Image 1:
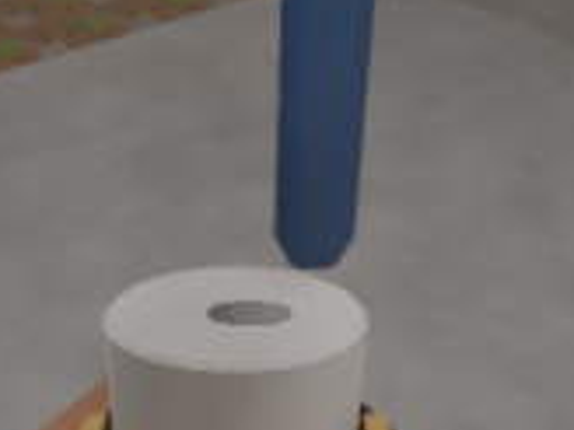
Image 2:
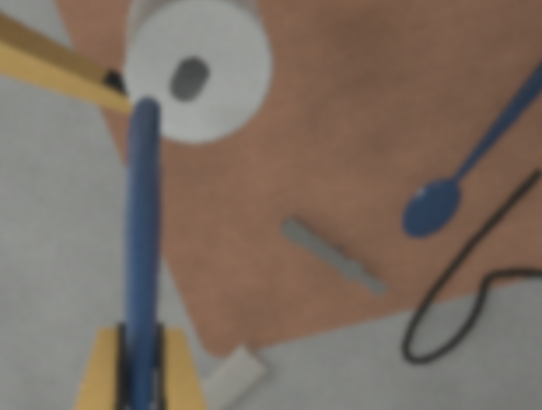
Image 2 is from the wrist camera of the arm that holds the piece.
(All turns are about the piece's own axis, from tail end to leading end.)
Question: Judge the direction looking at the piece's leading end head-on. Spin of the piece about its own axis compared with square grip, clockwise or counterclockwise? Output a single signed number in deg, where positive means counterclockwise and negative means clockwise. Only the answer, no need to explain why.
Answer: 19.4
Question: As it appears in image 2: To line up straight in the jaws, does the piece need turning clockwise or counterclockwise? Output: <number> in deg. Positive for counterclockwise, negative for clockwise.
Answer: 19.4
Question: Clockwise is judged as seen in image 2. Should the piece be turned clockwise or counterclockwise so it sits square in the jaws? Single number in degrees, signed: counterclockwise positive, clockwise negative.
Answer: 19.4
